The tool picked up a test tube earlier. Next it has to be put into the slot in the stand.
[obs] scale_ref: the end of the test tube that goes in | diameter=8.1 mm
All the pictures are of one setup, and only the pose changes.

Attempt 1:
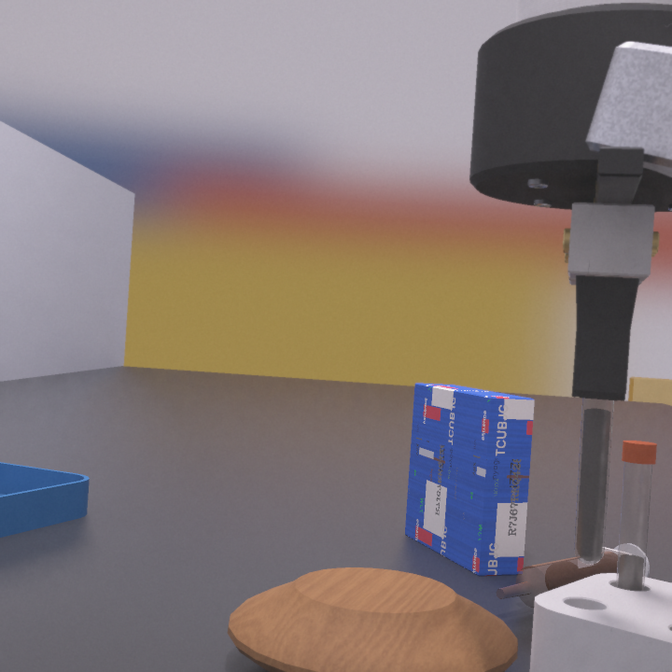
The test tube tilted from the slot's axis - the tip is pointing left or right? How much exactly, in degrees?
0°
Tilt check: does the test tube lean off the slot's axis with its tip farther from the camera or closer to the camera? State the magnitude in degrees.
farther, 11°
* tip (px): [588, 562]
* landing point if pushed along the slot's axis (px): [585, 605]
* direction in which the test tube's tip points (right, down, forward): [-0.01, 0.98, 0.19]

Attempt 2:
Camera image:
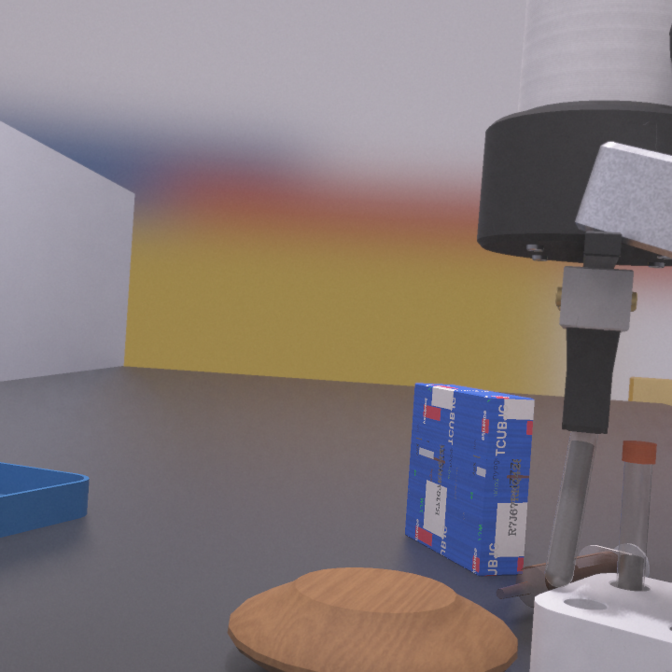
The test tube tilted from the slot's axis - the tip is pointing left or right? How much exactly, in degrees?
left, 6°
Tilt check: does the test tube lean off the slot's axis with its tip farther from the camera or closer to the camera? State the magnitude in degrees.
closer, 18°
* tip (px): [556, 586]
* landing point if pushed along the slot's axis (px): [556, 590]
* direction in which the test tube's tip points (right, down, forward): [-0.24, 0.93, -0.27]

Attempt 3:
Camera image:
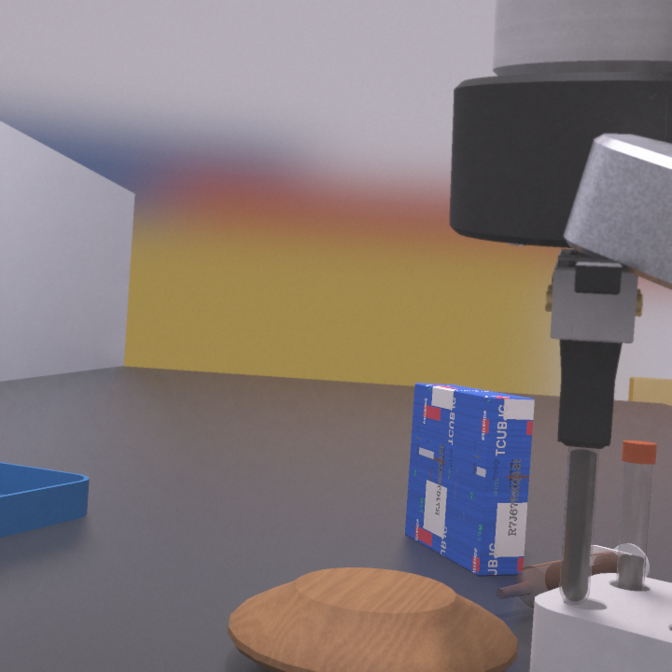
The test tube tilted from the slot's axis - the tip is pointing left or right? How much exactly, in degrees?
0°
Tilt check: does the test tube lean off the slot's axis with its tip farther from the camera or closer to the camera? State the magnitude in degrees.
farther, 11°
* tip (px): [573, 603]
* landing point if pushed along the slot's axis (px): [573, 605]
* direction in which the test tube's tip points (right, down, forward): [-0.01, 0.98, 0.20]

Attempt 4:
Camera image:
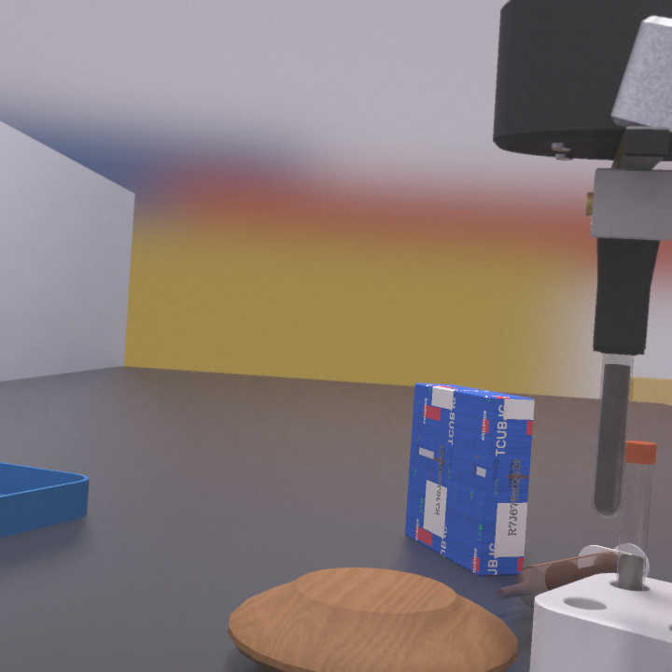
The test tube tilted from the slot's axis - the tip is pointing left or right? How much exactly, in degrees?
0°
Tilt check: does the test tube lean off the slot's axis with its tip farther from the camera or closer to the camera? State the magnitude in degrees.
farther, 7°
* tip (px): [605, 517]
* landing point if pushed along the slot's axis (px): [599, 602]
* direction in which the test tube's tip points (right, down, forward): [-0.04, 0.99, 0.12]

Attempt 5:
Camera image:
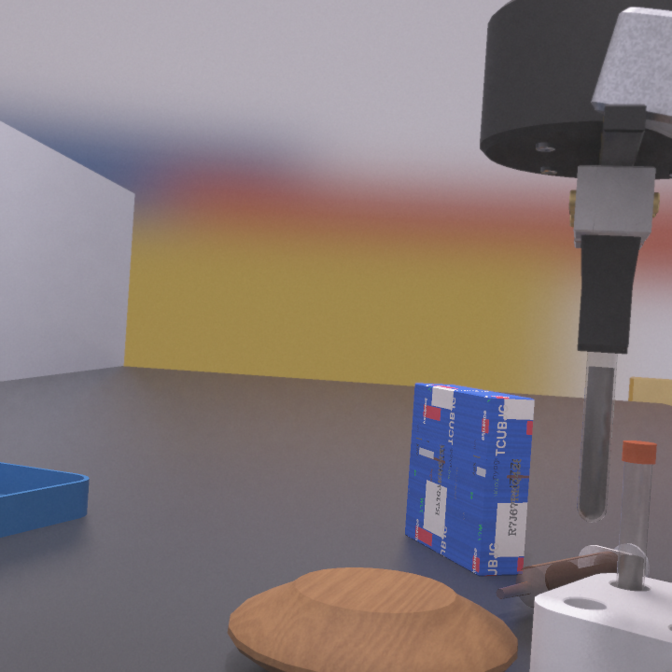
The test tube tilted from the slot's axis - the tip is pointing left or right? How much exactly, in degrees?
0°
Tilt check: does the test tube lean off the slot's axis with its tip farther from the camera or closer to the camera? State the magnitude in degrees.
0°
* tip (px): [590, 521]
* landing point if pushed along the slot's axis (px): [585, 603]
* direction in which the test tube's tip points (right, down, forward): [-0.07, 1.00, 0.01]
